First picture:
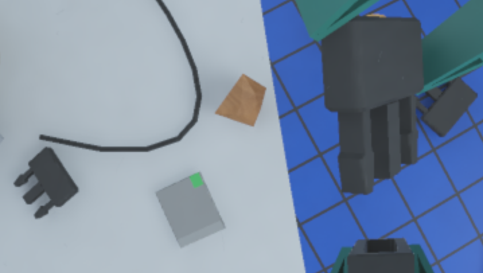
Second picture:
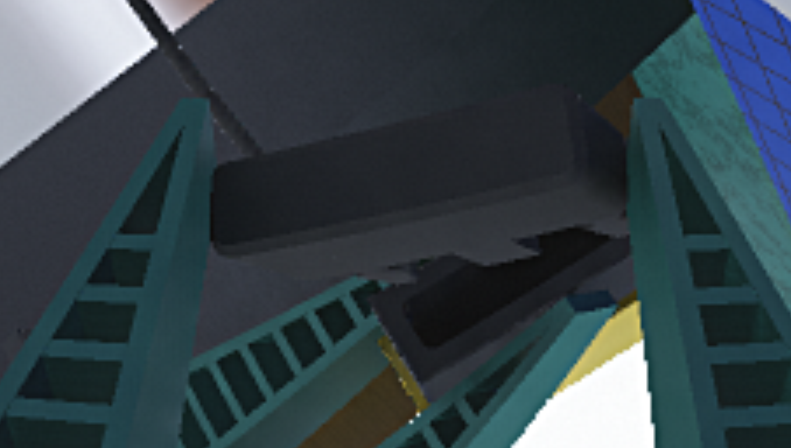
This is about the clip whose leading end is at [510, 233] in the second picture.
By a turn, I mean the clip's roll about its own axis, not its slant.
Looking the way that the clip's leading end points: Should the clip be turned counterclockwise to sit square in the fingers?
No

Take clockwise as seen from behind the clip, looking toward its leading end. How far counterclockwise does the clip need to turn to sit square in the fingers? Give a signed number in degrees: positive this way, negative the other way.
-8.2
